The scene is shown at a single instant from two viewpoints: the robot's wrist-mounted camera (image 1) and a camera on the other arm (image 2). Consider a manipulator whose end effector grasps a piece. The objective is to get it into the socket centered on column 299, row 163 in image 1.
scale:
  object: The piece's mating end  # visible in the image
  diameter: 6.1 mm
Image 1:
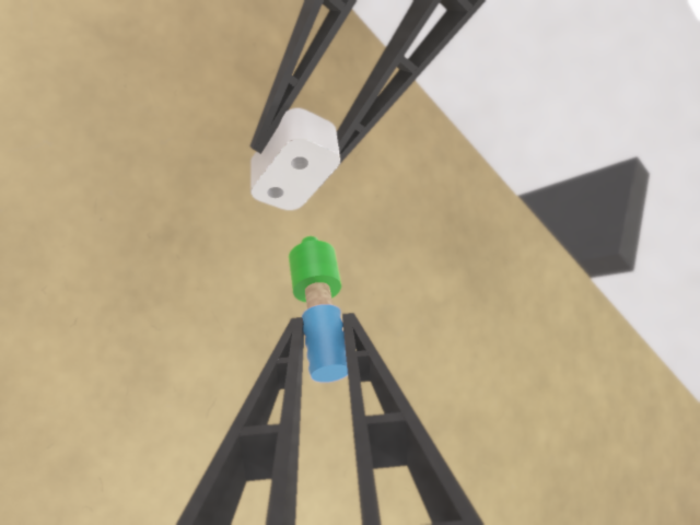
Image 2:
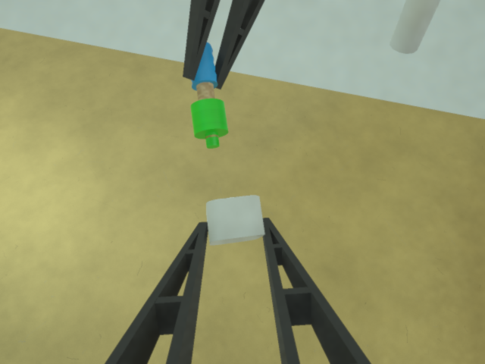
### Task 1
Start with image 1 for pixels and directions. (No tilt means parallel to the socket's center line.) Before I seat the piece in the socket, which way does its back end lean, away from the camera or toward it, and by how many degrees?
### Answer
Toward the camera, by 2.4 degrees.
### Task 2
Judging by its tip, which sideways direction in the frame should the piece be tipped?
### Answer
Right
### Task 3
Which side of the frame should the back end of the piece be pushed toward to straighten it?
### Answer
Left
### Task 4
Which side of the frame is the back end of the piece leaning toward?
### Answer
Right
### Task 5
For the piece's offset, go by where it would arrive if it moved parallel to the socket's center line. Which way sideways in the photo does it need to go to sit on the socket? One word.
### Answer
left
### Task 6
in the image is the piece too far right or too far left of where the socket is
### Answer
too far right
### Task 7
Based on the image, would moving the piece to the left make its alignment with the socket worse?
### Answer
No
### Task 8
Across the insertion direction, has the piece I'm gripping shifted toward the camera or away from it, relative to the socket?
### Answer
It has shifted away from the camera.
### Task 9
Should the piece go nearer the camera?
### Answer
Yes
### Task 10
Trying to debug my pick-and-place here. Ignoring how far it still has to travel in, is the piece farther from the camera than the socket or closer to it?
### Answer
Farther
